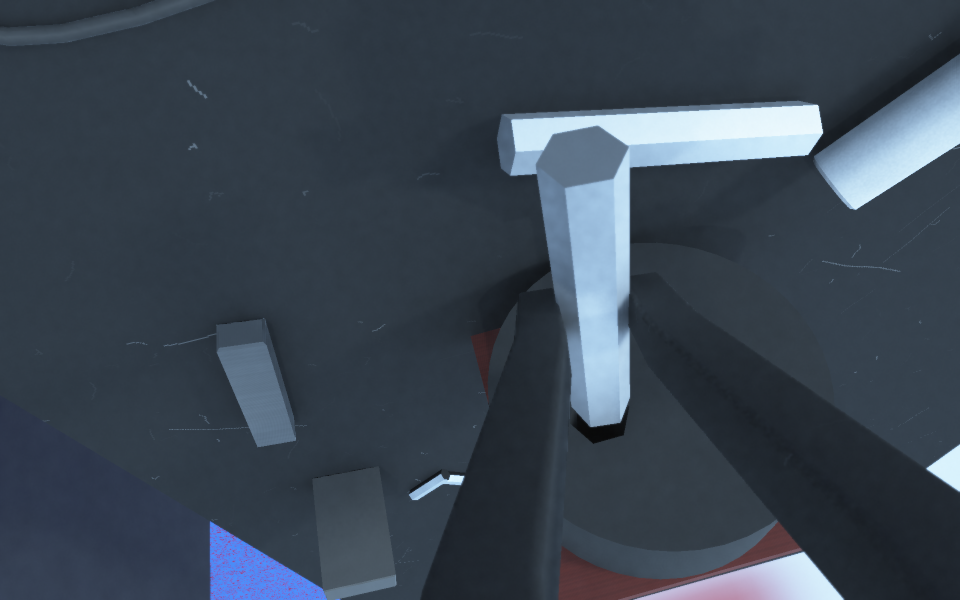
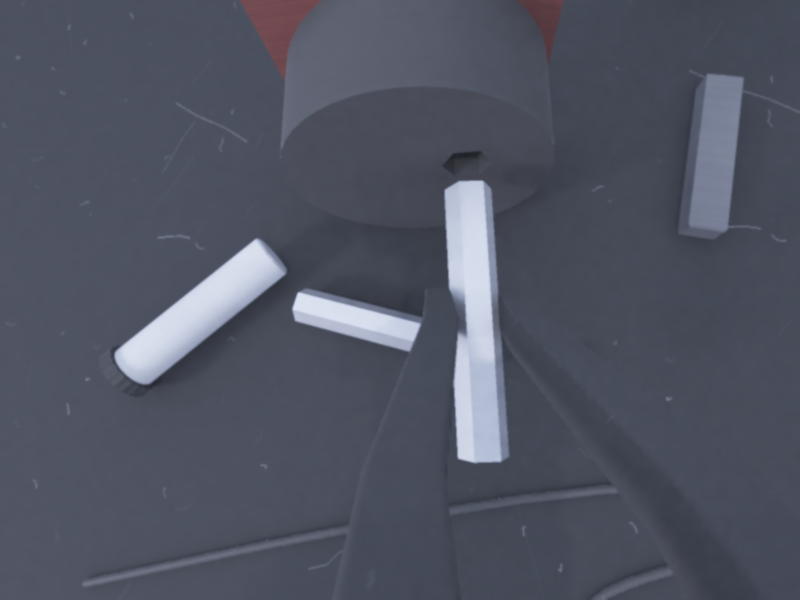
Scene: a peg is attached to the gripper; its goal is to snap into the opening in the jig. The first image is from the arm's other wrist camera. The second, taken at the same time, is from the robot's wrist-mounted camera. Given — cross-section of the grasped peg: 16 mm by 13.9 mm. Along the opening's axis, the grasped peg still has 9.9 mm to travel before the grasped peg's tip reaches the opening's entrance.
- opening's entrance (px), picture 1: [599, 414]
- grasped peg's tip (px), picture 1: [600, 402]
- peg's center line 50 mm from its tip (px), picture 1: [592, 293]
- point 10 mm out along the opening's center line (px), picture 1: [600, 400]
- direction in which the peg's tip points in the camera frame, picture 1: [0.17, 0.59, 0.79]
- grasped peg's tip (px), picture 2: [467, 189]
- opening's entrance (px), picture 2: [467, 163]
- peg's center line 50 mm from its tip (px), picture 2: [476, 333]
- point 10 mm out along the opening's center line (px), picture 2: [468, 190]
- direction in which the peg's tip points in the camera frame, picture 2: [-0.03, -0.99, 0.15]
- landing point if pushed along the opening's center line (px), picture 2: [466, 163]
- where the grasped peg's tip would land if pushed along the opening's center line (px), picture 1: [600, 416]
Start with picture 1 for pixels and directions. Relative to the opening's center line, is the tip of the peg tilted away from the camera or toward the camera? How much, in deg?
toward, 4°
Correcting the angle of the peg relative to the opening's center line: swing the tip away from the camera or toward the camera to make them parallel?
away
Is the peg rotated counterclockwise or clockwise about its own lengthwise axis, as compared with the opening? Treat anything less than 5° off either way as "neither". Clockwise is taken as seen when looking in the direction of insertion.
clockwise
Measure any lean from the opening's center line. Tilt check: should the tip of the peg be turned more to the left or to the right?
left
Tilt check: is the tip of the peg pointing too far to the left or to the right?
right
